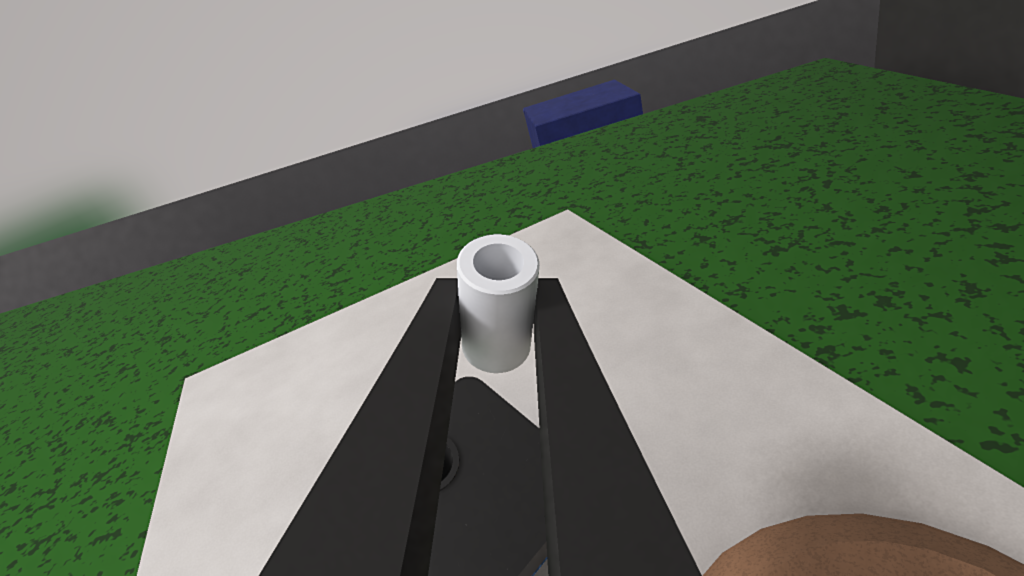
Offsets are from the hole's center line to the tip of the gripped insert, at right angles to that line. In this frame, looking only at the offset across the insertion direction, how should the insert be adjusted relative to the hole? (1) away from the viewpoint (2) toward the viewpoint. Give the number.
1
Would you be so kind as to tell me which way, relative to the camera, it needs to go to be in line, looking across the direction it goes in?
Away from the camera
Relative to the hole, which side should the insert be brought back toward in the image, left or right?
Left
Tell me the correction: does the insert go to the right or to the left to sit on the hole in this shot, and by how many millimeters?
To the left, 22.6 millimeters
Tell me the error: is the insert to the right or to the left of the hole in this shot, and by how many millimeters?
To the right, 22.6 millimeters
